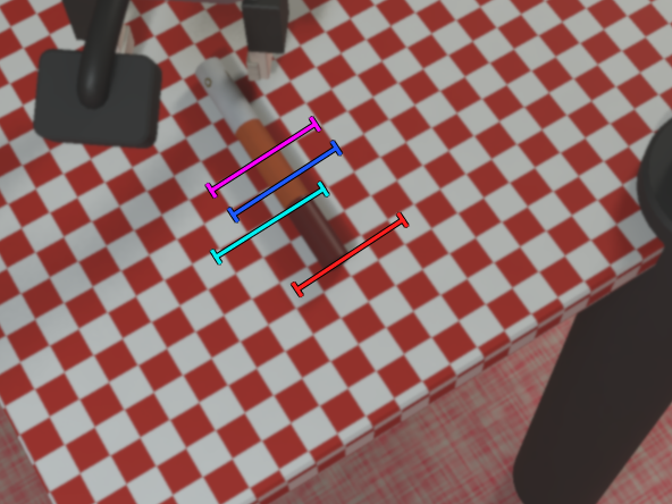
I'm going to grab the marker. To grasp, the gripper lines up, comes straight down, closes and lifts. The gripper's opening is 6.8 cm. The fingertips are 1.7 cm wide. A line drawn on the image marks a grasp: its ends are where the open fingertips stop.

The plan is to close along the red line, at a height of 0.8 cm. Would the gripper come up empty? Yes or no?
No
